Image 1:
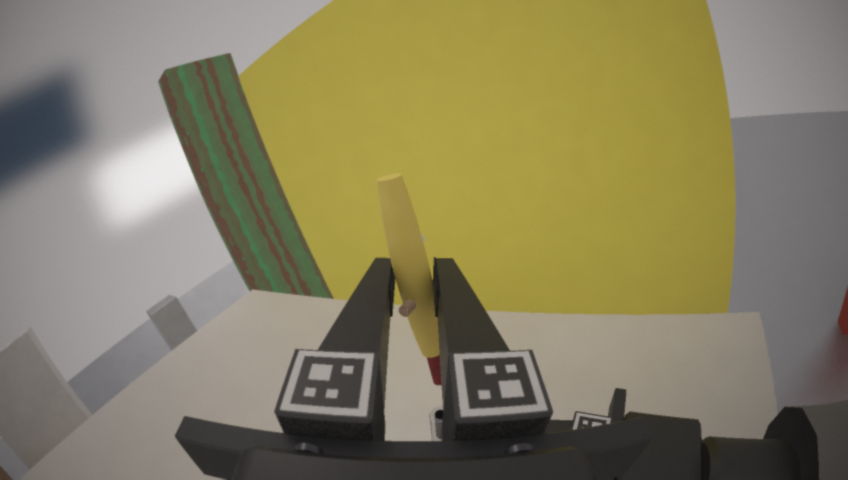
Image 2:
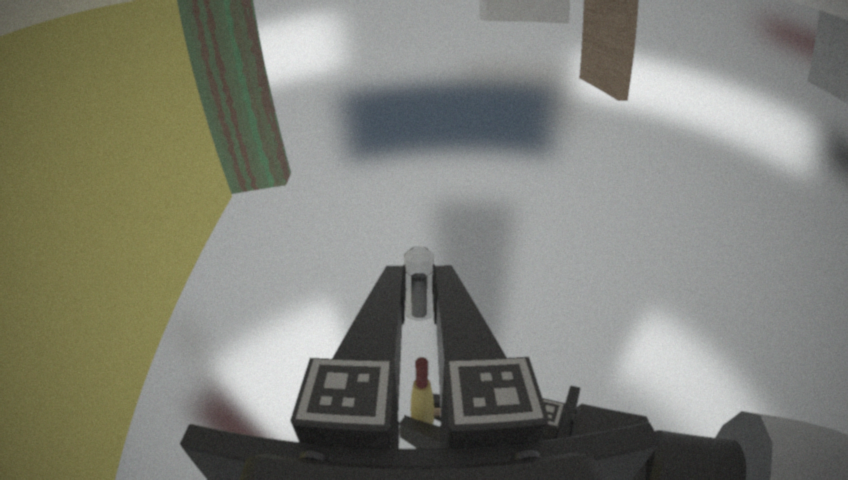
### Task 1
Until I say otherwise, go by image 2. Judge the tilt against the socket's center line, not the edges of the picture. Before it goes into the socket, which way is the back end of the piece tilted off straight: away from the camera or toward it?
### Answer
The back end is tilted 9° away from the camera.
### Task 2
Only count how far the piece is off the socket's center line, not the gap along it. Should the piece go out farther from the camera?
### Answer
Yes
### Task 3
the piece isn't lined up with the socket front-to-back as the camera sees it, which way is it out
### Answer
forward, toward the camera
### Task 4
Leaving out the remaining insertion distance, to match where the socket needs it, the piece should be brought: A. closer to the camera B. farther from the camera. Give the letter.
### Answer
B
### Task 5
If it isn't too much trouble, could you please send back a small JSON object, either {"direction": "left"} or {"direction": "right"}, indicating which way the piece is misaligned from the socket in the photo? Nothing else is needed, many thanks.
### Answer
{"direction": "right"}
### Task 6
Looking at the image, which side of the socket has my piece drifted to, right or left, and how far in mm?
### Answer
Right, 1.0 mm
